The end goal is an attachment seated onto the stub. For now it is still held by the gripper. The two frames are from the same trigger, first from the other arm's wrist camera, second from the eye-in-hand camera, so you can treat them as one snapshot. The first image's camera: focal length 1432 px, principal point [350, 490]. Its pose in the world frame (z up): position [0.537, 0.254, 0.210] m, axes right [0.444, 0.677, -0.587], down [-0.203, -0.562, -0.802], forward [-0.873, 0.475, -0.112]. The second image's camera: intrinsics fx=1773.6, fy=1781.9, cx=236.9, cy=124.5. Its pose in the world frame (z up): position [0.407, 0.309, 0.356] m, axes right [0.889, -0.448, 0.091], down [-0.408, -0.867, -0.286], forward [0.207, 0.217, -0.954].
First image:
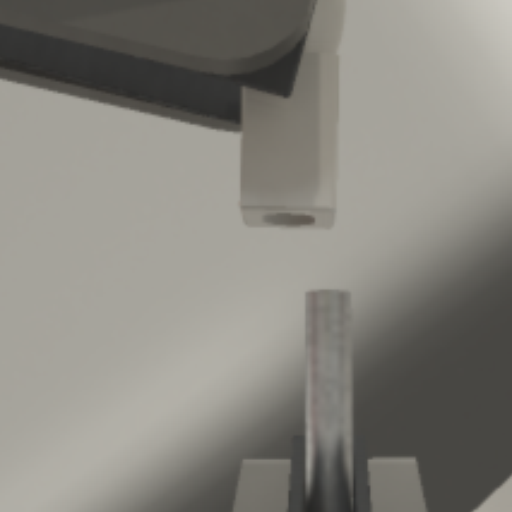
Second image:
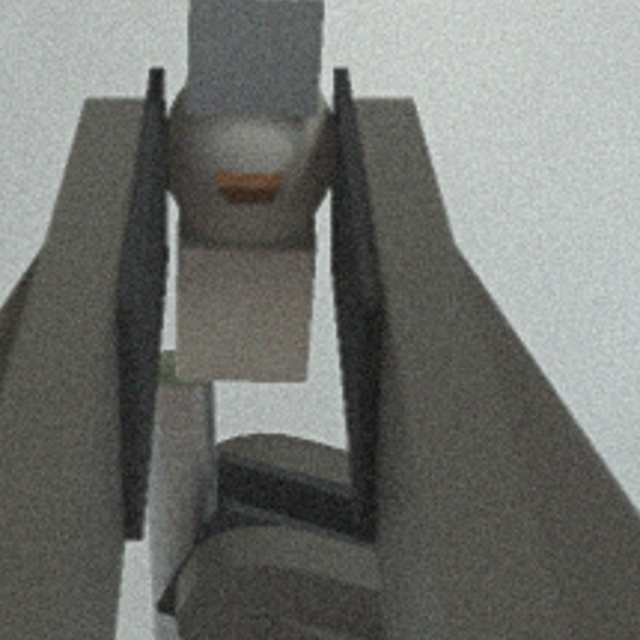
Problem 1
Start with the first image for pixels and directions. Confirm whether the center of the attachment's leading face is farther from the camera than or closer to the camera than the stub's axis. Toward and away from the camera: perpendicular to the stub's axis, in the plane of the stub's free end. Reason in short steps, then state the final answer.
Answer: The first image: leading end at [288, 219], stub at [328, 294]
The second image: leading end at [241, 347], stub at [177, 368]
Let g be the gap along the axis, d the offset away from the first image's camera, and s the offset to the right in the first image
s ≈ -3.5 mm
In the first image it looks 6.6 mm out along the axis: 0.99 g - 0.14 d = 6.6
In the second image it looks 5.1 mm across the axis (right is positive): -1.0 d + 0.06 s = 5.1
Solving: g = 5.9 mm, d = -5.3 mm
Final answer: closer
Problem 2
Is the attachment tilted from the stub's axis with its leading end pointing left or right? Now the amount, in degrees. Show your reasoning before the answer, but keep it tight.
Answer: Leading end at [288, 219]
10 mm back along its center line: [290, 106]
If it were straight, that would be at [287, 107]
The difference has a component of 3.0 px right
At about 11.34 px/mm, that's 3.0 / 11.34 = 0.3 mm
Its tail end leans asin(0.3 / 10) = 2° that way, so its leading end points left
Final answer: 2° left
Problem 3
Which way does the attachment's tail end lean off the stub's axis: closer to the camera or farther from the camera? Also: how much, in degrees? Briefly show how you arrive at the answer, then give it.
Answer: Leading end at [288, 219]
10 mm back along its center line: [290, 106]
If it were straight, that would be at [287, 107]
The difference has a component of 1.0 px closer to the camera
At about 3.11 px/mm, that's 1.0 / 3.11 = 0.3 mm
Its tail end leans asin(0.3 / 10) = 2° that way, so its leading end points farther from the camera
Final answer: 2° closer
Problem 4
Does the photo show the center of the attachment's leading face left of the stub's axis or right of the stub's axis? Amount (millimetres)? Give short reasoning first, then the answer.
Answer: Leading end at [288, 219], stub at [328, 294]
Gap along the axis ≈ 5.9 mm
Pushed straight on, it lands at [289, 286]
Its miss has a component of 39.2 px left
Scale that way ≈ 11.09 px/mm
Offset = 39.2 / 11.09 = 3.5 mm
Final answer: 3.5 mm left
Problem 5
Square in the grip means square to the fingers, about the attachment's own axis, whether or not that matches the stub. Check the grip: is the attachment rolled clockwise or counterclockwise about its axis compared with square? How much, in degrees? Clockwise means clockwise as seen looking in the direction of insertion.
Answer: 0°
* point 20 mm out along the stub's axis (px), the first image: [326, 78]
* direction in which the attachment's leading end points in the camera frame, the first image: [-0.02, 1.00, 0.03]
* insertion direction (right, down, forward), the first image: [0.01, 1.00, -0.01]
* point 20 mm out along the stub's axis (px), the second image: [170, 178]
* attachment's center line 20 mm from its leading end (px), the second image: [249, 141]
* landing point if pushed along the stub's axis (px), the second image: [241, 400]
